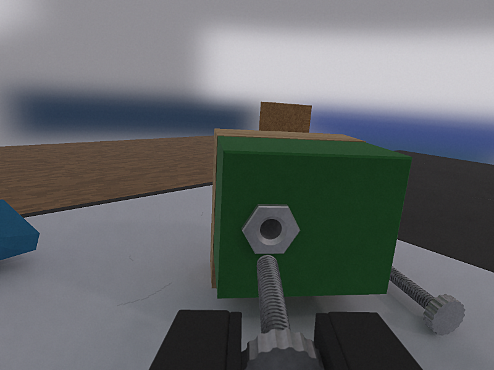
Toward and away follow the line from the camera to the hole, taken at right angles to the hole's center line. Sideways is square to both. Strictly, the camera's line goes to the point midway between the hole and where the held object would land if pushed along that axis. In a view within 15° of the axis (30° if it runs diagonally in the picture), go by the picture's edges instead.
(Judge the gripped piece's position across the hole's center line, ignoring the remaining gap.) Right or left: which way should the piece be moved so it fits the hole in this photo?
right
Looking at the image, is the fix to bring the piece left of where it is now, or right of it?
The fix is to bring it right.
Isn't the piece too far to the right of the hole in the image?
No
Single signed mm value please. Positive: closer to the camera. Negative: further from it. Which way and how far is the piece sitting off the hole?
-4.0
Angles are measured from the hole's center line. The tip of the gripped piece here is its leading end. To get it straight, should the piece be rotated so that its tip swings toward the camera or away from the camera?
Toward the camera
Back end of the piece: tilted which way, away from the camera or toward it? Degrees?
Toward the camera, 3.8°
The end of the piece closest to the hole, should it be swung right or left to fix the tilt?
It should be swung left.
